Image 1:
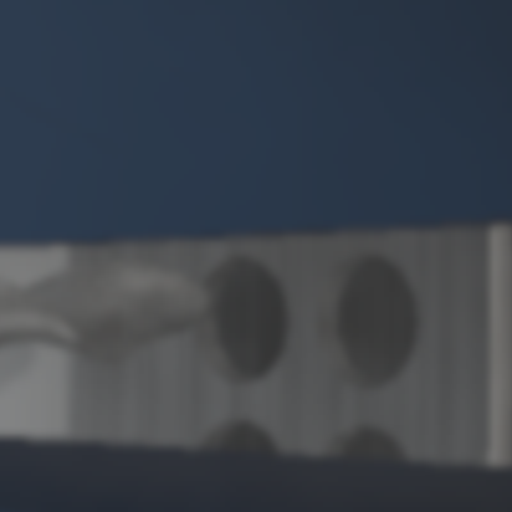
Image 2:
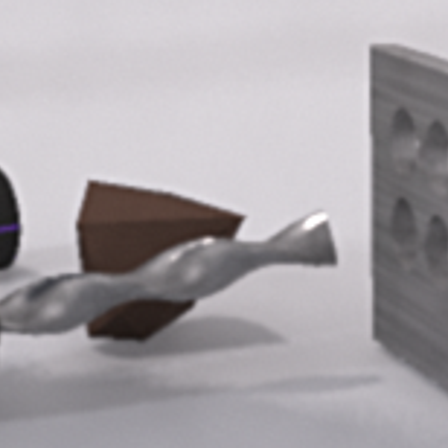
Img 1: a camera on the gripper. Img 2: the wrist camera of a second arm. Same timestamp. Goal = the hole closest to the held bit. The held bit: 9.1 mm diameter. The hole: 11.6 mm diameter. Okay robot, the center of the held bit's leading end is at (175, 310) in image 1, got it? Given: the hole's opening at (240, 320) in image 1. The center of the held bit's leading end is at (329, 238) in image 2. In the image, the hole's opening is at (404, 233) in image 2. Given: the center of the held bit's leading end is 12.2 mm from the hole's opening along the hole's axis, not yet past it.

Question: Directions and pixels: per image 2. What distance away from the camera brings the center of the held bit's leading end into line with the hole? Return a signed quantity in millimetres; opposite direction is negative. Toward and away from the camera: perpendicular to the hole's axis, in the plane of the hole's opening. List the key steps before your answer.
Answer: Image 2: leading end at (329, 238), hole at (404, 233)
Image 1: leading end at (175, 310), hole at (240, 320)
Let g be the gap along the axis, d the offset away from image 2's camera, and s the offset downward in image 2
s ≈ -0.3 mm
In image 2 it looks 11.9 mm out along the axis: 0.94 g + 0.35 d = 11.9
In image 1 it looks -1.4 mm across the axis (down is positive): -0.99 d + 0.15 s = -1.4
Solving: g = 12.1 mm, d = 1.4 mm
Final answer: -1.4
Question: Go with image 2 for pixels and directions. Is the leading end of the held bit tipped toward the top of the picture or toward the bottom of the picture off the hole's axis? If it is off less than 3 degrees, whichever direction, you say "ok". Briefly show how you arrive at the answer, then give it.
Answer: Leading end at (329, 238)
50 mm back along its center line: (26, 311)
If it were straight, that would be at (20, 263)
The difference has a component of 48.5 px toward the bottom of the picture
At about 6.54 px/mm, that's 48.5 / 6.54 = 7.4 mm
Its back end leans asin(7.4 / 50) = 9° that way, so its leading end points toward the top of the picture
Final answer: up
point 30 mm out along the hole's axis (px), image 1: (67, 335)
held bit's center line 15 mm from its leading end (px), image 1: (66, 317)
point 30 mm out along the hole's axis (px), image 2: (225, 248)
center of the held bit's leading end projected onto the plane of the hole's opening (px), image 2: (401, 232)
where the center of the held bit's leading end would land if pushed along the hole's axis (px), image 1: (240, 305)
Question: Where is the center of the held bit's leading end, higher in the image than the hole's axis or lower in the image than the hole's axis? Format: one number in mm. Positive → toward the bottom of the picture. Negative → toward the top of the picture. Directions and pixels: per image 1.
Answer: -1.4
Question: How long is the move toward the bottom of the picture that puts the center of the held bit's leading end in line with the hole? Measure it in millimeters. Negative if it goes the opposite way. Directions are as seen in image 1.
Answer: 1.4
